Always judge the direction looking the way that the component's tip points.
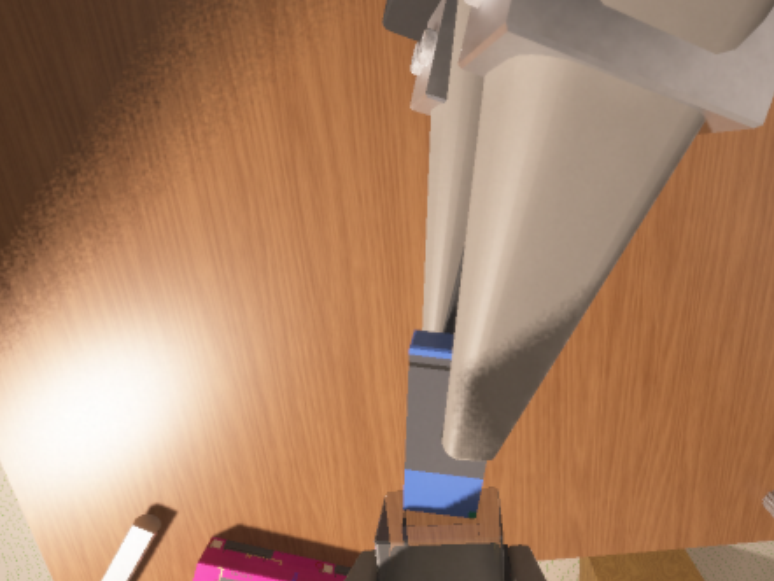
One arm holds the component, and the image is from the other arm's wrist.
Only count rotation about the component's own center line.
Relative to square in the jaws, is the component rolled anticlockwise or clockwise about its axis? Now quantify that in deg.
Clockwise, 19°
